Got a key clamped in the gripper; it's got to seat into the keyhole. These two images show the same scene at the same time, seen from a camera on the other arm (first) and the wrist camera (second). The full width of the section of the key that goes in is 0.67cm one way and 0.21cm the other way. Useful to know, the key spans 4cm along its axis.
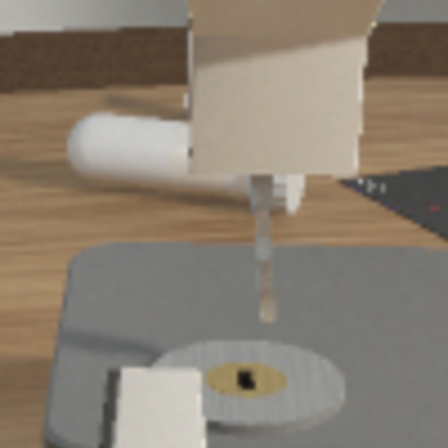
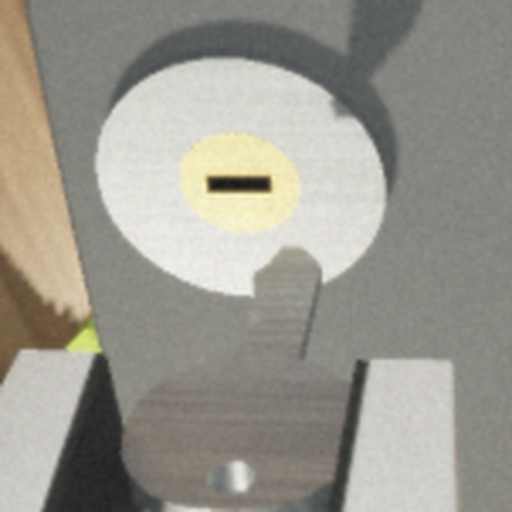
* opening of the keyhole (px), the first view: [246, 379]
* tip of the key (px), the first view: [267, 319]
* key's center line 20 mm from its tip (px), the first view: [260, 195]
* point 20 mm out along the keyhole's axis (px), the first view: [250, 256]
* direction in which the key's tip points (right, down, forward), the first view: [0.07, 0.90, 0.42]
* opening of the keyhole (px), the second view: [239, 183]
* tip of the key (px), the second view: [292, 254]
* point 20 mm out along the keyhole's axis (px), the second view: [200, 311]
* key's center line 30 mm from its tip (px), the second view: [243, 450]
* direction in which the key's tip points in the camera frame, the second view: [0.02, -0.62, 0.78]
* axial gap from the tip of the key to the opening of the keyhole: 7.3 mm
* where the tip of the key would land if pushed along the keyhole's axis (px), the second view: [303, 210]
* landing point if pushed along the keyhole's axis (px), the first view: [266, 362]
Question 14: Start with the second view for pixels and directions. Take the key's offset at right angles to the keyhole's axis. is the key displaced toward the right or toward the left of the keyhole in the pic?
toward the right
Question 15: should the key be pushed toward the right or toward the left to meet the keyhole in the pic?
toward the left
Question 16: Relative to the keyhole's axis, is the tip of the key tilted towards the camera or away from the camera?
away
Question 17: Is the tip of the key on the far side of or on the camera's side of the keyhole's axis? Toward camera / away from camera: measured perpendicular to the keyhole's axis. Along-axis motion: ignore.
far side
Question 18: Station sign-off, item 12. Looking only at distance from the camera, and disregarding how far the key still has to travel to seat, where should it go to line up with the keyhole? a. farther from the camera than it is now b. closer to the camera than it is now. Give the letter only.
b
